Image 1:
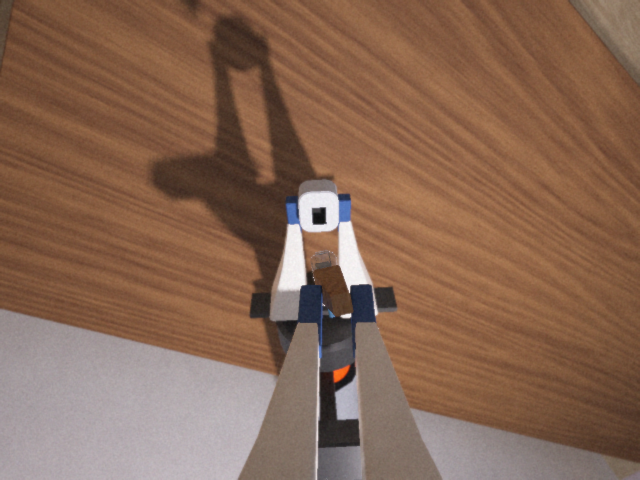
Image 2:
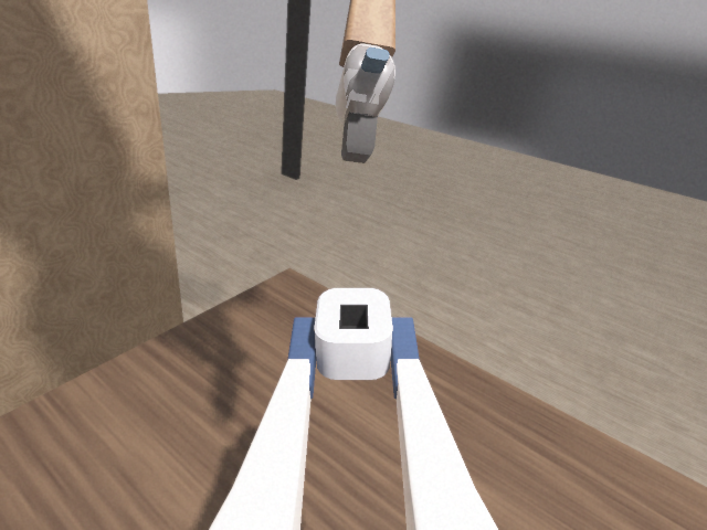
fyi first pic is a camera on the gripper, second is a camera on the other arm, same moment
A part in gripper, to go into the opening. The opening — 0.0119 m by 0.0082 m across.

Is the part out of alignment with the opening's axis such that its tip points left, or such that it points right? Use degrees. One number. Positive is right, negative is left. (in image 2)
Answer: -5

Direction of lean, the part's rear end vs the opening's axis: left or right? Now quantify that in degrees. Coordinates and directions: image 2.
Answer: 5 deg right

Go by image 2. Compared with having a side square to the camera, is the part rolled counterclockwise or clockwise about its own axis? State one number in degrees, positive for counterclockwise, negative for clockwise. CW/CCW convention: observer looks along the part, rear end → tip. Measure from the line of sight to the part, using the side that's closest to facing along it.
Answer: 8

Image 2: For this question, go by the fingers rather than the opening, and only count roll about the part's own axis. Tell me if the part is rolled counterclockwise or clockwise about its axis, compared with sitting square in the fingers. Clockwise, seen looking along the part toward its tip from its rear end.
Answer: Counterclockwise

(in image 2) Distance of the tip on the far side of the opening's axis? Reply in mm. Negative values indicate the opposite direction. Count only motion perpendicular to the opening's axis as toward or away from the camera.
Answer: -1.6

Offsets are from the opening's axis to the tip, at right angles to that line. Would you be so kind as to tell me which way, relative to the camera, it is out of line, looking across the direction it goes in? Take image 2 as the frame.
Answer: Toward the camera

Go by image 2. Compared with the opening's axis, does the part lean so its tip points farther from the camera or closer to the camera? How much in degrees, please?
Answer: 30 deg closer

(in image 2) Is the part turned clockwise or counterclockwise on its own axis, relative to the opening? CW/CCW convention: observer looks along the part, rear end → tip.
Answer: Counterclockwise
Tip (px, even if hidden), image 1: (323, 271)
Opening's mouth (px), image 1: (319, 216)
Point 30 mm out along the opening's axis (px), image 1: (320, 245)
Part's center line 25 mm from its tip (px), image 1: (329, 282)
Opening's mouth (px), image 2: (353, 315)
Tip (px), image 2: (356, 158)
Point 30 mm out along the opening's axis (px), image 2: (353, 230)
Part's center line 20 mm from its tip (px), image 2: (364, 77)
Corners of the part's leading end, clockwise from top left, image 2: (347, 152), (371, 155), (364, 163), (342, 160)
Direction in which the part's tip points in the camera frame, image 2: [-0.09, 1.00, 0.02]
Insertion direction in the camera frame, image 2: [0.00, 0.86, 0.51]
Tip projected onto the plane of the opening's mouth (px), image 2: (355, 319)
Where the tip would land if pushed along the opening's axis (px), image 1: (320, 218)
